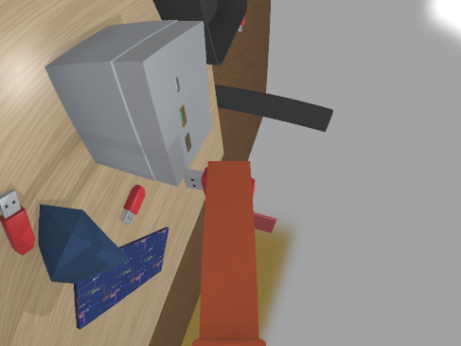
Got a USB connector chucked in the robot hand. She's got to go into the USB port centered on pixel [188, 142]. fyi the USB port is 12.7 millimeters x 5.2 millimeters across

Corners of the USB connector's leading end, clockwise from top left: [184, 168], [188, 181], [186, 187], [181, 174]
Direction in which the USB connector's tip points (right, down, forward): [-0.97, -0.16, 0.19]
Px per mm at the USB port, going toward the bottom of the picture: 1.6
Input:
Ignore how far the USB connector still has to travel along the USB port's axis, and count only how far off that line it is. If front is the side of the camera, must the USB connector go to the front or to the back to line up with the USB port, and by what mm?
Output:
To the back, 10 mm.
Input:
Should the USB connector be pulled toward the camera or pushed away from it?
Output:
pushed
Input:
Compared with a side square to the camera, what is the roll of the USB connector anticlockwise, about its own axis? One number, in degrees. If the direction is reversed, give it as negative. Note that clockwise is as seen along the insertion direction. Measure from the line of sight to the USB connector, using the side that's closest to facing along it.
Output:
-35
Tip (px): [185, 178]
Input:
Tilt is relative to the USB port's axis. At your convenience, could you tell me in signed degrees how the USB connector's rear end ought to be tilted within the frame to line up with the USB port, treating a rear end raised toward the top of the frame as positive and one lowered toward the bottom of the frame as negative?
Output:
-6°
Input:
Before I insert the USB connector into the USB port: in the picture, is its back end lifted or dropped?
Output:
Lifted
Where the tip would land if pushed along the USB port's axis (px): [173, 174]
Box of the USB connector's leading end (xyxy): [181, 168, 188, 187]
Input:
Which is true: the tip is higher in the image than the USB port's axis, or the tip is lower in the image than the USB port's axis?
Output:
Lower
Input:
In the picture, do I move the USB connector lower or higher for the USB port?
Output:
Move it higher in the picture.
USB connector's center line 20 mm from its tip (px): [219, 183]
